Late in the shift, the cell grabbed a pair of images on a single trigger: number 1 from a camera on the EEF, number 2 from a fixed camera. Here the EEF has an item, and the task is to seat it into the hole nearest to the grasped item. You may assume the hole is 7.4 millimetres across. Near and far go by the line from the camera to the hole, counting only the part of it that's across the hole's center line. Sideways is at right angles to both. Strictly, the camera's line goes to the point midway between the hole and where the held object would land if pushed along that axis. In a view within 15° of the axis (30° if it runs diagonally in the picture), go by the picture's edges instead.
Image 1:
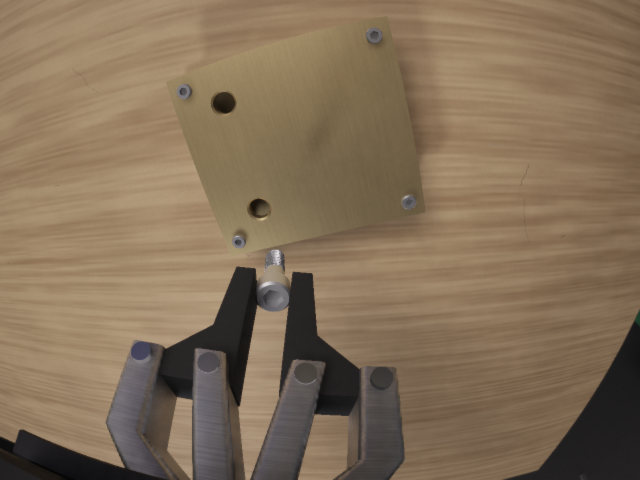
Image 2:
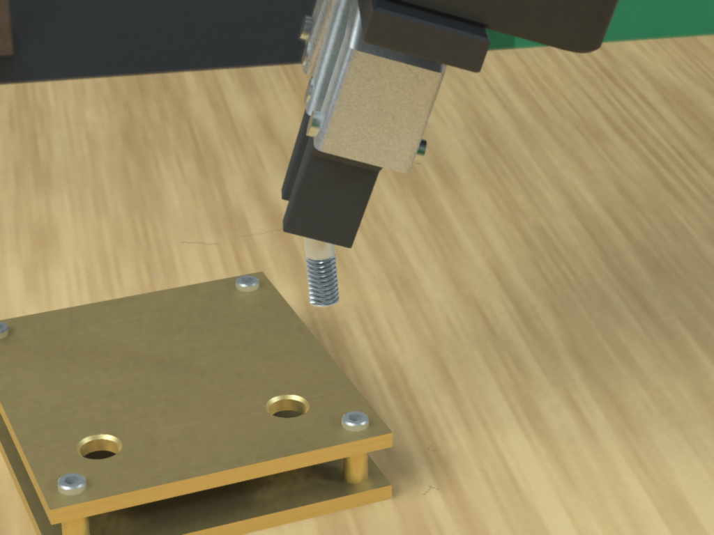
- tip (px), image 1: (275, 257)
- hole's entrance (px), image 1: (259, 209)
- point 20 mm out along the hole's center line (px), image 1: (247, 235)
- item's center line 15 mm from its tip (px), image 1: (273, 282)
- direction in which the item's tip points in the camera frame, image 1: [-0.10, -0.41, 0.91]
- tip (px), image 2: (324, 301)
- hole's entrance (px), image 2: (287, 406)
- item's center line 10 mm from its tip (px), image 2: (320, 254)
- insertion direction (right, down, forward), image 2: [0.00, 0.89, 0.46]
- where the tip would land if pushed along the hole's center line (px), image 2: (324, 383)
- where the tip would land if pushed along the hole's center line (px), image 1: (282, 231)

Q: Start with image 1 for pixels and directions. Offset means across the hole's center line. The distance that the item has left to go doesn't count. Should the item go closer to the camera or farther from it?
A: Closer

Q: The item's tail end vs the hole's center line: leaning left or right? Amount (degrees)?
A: 4 degrees right

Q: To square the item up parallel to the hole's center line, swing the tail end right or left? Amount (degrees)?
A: 4 degrees left

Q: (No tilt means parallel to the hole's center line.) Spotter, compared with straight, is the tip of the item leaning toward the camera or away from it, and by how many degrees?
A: Away from the camera, 6°

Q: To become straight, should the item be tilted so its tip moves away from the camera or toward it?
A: It should be tilted so its tip moves toward the camera.

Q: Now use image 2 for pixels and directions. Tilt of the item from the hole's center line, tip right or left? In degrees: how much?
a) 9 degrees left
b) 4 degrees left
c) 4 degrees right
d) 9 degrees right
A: c
